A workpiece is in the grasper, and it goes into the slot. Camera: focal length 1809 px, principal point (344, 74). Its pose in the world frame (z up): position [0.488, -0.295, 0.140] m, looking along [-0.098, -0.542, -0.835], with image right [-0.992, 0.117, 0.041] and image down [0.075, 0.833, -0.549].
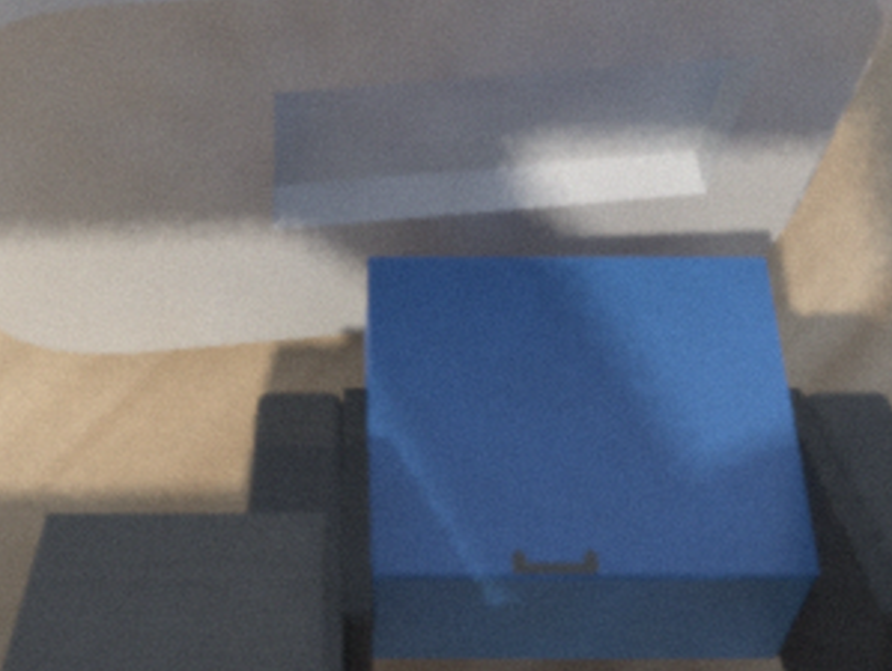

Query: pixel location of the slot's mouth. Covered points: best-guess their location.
(506, 146)

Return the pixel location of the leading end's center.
(556, 306)

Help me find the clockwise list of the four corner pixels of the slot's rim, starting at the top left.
(275, 93), (763, 55), (705, 193), (272, 229)

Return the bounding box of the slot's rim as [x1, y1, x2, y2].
[272, 55, 763, 229]

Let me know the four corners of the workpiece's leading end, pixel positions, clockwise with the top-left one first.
(367, 254), (765, 254), (731, 353), (365, 353)

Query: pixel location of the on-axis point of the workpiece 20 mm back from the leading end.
(578, 559)

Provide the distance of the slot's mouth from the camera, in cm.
12.8 cm

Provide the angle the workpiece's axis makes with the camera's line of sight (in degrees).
59°

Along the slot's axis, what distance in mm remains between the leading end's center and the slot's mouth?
6.4 mm

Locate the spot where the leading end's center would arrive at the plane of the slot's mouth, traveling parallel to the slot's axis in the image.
(541, 231)

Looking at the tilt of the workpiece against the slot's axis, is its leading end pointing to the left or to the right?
Right

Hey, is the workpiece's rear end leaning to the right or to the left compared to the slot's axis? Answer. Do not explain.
Left

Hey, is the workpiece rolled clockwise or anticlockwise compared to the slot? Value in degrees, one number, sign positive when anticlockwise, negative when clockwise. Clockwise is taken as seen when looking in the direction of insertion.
2

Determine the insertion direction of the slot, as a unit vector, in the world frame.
[0.00, -1.00, 0.00]

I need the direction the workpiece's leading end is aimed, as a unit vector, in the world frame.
[-0.12, -0.99, -0.09]

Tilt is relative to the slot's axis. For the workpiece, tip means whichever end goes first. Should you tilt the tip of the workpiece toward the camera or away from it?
toward

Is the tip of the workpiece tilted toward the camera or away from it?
away

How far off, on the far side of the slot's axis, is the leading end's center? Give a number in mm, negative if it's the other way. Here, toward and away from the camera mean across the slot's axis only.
13.9

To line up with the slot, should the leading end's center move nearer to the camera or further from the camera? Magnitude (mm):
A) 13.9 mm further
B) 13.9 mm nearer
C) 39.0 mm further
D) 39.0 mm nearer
B
